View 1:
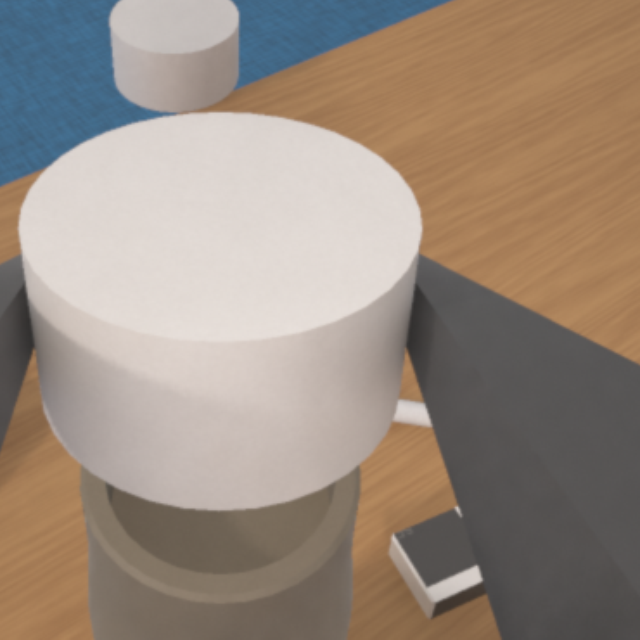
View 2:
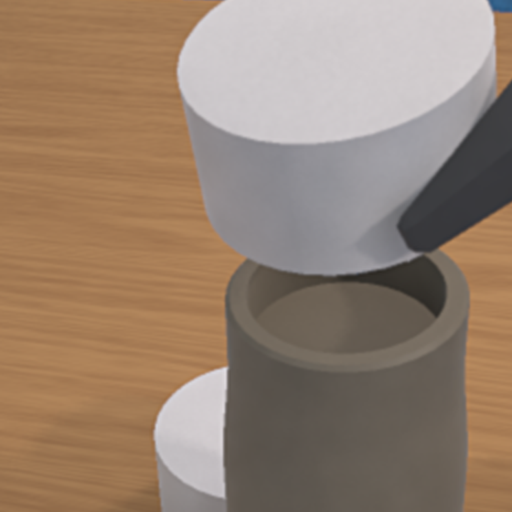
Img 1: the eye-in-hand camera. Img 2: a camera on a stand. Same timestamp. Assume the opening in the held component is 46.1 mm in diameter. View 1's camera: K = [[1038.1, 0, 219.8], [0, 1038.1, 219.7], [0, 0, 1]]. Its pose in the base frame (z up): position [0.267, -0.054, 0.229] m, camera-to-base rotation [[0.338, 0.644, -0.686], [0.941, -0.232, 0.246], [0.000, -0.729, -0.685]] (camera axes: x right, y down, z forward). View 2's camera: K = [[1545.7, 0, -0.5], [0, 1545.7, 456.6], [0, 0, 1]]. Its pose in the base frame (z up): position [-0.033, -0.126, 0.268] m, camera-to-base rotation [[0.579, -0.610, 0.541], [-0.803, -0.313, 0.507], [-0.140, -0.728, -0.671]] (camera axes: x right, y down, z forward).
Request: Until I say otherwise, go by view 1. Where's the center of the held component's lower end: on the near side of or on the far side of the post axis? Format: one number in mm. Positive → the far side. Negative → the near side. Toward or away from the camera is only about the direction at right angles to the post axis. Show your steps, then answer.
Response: View 1: bottom at (220, 369), post at (220, 466)
View 2: bottom at (348, 177), post at (345, 291)
Let g be the gap along the axis, d the offset away from view 1's camera, and s the offset to the right in view 1
s ≈ 0.0 mm
In view 1 it looks 13.5 mm out along the axis: 0.55 g + 0.83 d = 13.5
In view 2 it looks 19.9 mm out along the axis: 0.8 g - 0.42 d + 0.43 s = 19.9
Solving: g = 24.8 mm, d = -0.2 mm
=> -0.2
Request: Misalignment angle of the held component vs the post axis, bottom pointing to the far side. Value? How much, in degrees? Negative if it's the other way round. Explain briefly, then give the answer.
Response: Bottom at (220, 369)
20 mm back along its center line: (220, 257)
If it were straight, that would be at (220, 271)
The difference has a component of 16.1 px to the far side
At about 5.5 px/mm, that's 16.1 / 5.5 = 2.9 mm
Its rear end leans asin(2.9 / 20) = 8° that way, so its bottom points to the near side
=> -8
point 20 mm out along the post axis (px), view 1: (220, 389)
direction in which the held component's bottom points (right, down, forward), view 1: [0.00, 0.82, 0.57]
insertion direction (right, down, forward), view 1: [0.00, 0.73, 0.68]
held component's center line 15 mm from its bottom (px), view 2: (339, 107)
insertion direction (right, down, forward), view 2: [0.14, 0.73, 0.67]
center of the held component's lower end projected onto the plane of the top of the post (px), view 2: (346, 290)
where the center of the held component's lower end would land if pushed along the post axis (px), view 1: (220, 468)
